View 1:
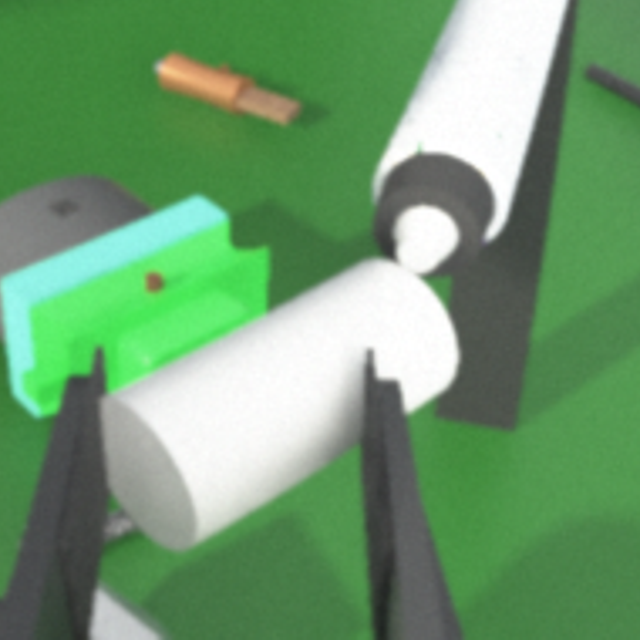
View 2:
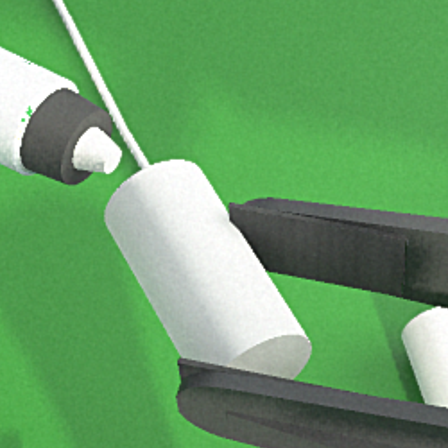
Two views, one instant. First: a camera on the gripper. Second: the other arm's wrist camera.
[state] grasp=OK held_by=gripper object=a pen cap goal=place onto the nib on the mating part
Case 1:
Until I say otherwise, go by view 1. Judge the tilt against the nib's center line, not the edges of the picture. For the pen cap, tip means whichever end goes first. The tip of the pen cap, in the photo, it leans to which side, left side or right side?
right

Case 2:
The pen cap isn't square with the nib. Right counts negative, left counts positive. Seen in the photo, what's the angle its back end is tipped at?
29°

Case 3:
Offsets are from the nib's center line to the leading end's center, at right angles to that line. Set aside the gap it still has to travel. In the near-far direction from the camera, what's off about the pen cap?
It's too far from the camera.

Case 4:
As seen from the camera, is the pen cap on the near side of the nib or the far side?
far

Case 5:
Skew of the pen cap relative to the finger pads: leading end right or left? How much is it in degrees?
right, 48 deg
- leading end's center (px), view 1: (399, 327)
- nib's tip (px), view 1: (416, 257)
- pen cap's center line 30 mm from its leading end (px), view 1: (202, 441)
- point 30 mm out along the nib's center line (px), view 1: (352, 416)
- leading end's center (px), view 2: (154, 197)
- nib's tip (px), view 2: (112, 160)
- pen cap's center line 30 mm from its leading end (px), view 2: (235, 333)
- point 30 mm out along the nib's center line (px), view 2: (265, 236)
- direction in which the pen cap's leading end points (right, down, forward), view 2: [-0.51, -0.68, 0.53]
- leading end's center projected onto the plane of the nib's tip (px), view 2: (116, 179)
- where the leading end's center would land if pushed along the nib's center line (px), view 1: (414, 290)

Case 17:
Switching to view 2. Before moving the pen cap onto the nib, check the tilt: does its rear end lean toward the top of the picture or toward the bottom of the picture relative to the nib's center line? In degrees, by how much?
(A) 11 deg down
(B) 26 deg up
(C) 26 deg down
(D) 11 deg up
C

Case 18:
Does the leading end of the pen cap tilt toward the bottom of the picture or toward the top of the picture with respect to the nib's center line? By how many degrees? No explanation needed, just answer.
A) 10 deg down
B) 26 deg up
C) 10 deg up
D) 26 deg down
B
